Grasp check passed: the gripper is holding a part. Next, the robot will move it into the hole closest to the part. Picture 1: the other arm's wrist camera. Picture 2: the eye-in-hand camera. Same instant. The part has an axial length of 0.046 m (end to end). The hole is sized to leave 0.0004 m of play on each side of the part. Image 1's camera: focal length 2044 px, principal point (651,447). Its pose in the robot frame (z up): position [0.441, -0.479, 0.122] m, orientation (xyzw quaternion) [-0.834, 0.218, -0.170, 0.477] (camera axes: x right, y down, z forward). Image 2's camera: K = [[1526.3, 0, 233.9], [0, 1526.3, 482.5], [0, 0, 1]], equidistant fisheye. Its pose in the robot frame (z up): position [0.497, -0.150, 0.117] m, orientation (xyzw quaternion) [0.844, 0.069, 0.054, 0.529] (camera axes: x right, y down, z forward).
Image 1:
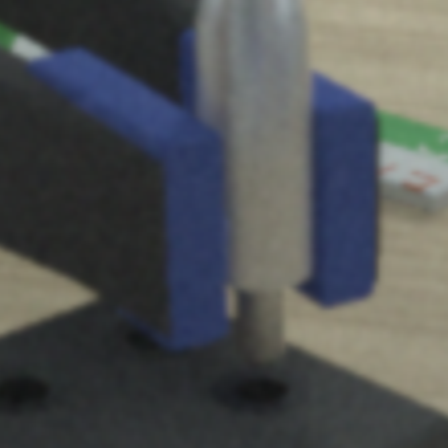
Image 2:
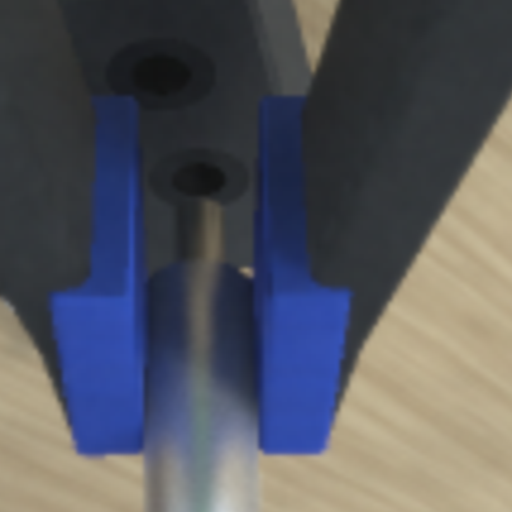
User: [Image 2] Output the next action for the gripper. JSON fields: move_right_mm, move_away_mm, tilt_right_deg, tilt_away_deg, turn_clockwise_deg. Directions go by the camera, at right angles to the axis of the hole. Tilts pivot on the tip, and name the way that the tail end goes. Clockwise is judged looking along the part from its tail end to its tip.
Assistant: {"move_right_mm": 0.0, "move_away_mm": 0.3, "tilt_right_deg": 0, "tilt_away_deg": 0, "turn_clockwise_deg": 0}
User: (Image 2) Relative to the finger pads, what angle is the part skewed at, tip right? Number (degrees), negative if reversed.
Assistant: 0.0
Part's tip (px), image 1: (259,357)
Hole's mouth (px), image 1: (261,390)
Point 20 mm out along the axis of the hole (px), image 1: (258,227)
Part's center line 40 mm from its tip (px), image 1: (252,10)
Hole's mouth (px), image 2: (199,180)
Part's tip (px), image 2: (199,207)
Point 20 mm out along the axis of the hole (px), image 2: (200,330)
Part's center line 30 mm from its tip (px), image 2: (201,447)
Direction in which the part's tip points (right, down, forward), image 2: [-0.02, -0.90, 0.44]
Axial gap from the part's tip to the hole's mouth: 4 mm
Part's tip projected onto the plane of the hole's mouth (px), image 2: (199,178)
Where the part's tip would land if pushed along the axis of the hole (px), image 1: (260,389)
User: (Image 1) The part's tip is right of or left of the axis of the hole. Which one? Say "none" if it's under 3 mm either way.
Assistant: none
